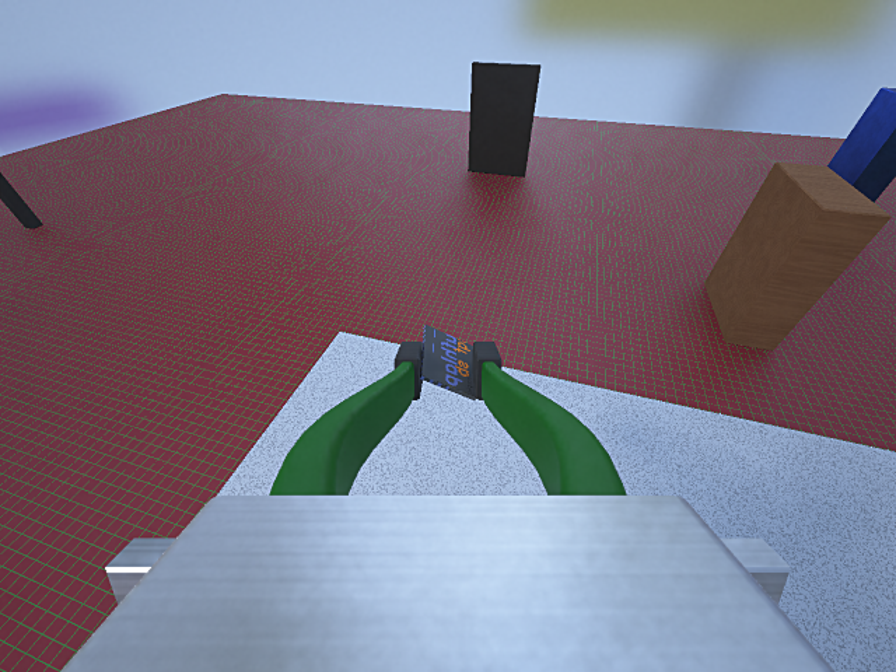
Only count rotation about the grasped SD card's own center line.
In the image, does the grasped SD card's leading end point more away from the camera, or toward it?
away

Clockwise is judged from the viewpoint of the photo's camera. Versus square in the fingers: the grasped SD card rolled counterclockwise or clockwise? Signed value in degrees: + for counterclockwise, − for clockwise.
-30
